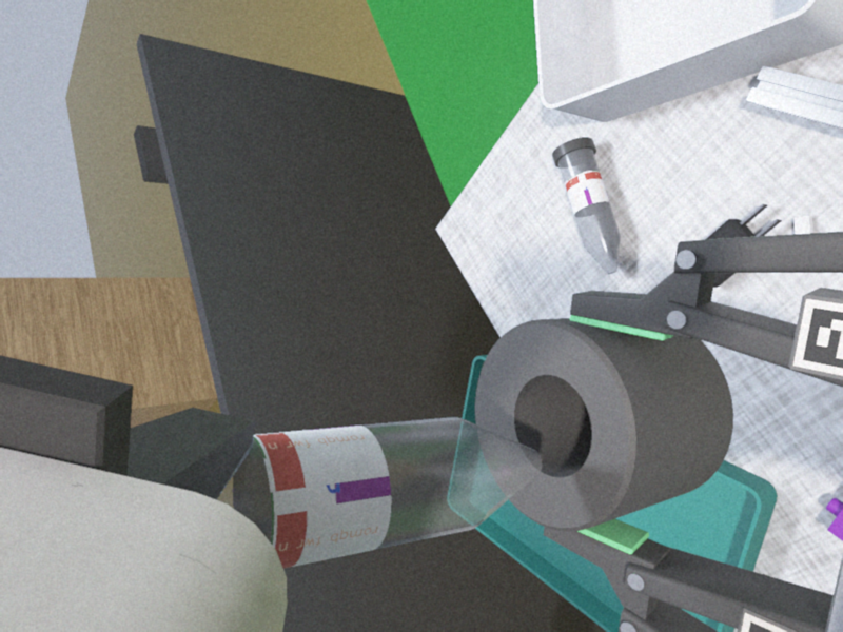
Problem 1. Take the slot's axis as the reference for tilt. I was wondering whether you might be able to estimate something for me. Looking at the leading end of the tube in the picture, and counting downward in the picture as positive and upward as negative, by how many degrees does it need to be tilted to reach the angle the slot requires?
-4°
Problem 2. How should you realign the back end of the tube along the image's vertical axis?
Tilt it down
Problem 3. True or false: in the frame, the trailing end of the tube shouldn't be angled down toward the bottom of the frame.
False
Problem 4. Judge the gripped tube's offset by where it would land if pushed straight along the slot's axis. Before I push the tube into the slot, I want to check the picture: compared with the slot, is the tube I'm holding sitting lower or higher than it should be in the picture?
lower
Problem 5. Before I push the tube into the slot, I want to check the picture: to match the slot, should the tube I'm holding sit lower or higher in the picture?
higher
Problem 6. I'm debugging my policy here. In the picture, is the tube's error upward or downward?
Downward
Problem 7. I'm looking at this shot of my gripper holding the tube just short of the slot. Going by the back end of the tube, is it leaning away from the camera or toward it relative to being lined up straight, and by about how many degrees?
Away from the camera, 4°
